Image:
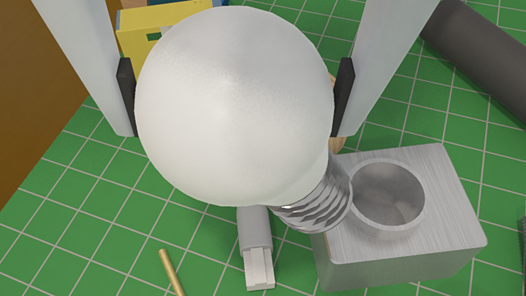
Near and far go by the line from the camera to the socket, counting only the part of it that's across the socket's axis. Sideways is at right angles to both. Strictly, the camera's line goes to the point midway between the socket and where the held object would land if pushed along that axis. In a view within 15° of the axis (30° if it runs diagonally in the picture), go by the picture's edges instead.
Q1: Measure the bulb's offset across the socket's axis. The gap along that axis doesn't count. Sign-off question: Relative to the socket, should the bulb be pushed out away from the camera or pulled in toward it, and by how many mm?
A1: Out away from the camera, 19.4 mm

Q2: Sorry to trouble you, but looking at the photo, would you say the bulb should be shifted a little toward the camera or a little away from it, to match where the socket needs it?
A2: away

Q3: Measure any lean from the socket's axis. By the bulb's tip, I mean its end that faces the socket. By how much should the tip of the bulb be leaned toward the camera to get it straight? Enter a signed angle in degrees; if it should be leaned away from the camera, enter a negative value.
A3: 13.0°

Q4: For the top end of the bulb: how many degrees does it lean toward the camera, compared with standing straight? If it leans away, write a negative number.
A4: +13.0°

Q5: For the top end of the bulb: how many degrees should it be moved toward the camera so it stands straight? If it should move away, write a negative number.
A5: -13.0°

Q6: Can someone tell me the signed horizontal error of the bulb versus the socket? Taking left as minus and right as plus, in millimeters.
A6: -21.7 mm

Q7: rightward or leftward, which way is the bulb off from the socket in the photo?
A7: leftward

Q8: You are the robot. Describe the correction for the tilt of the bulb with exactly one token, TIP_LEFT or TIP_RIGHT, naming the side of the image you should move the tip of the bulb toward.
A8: TIP_LEFT

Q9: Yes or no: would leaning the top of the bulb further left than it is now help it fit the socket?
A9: no
